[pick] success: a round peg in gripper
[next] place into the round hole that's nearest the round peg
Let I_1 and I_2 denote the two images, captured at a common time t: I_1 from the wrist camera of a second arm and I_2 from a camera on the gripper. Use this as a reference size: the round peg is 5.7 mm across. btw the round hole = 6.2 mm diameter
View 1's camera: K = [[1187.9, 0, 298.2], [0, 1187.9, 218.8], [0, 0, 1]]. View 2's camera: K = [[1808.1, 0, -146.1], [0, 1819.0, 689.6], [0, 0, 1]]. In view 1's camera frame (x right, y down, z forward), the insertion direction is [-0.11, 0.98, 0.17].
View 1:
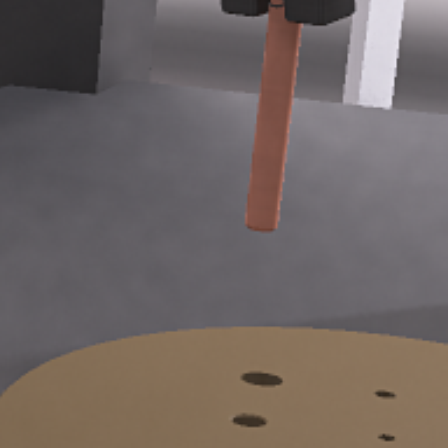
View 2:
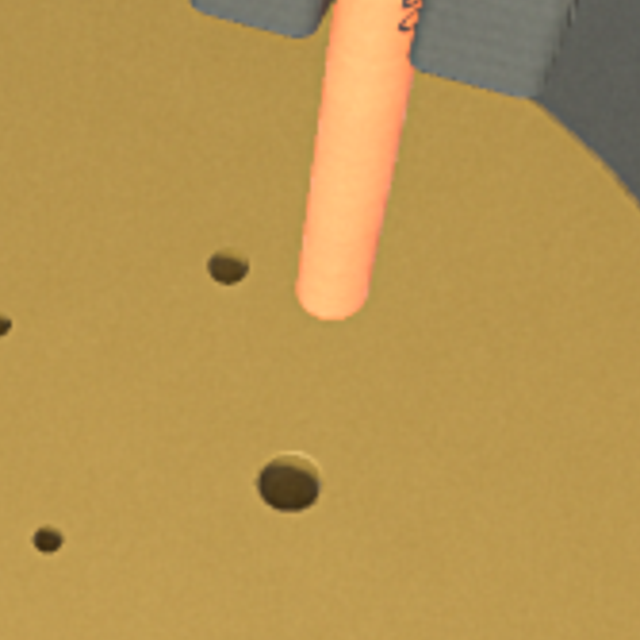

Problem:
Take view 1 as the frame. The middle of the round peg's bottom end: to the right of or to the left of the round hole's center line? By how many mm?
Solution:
1.5 mm left

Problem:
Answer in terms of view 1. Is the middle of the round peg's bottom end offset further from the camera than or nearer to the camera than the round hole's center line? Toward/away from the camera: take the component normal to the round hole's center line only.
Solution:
nearer

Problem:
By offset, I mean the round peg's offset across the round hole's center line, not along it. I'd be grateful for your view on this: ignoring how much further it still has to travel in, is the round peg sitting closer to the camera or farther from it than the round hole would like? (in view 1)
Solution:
closer

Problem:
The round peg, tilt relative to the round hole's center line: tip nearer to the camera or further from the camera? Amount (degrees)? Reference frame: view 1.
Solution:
1° further

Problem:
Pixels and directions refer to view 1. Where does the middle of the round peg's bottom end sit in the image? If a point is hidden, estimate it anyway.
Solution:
(260, 229)

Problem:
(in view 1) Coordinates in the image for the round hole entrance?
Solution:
(248, 420)

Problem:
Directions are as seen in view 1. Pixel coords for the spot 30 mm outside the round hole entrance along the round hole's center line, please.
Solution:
(266, 257)

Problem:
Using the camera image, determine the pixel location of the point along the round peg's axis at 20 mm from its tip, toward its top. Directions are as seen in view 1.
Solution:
(274, 114)

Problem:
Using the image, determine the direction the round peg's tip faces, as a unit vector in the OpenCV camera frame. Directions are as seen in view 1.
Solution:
[-0.12, 0.98, 0.18]

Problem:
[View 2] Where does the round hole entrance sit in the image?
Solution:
(290, 481)

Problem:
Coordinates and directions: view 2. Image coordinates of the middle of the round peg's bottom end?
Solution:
(332, 291)

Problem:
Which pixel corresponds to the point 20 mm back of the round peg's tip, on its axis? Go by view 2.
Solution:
(355, 156)

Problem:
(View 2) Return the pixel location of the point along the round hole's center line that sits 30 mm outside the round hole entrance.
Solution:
(316, 347)

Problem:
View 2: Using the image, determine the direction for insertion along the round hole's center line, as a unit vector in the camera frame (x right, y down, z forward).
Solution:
[0.15, 0.27, 0.95]

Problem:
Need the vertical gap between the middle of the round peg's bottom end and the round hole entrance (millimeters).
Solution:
35.3

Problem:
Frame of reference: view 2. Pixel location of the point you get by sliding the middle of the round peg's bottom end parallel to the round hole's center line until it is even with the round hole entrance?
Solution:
(298, 458)

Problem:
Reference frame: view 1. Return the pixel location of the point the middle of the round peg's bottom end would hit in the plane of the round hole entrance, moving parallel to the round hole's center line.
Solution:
(239, 423)
